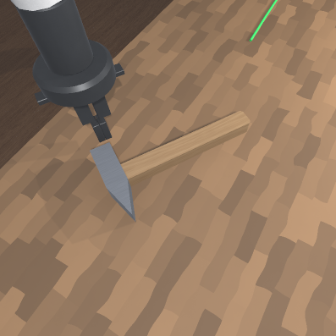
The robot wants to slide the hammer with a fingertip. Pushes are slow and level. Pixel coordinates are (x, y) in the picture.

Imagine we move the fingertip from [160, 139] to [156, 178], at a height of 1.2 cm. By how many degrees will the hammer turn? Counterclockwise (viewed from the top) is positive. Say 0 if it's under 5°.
-43
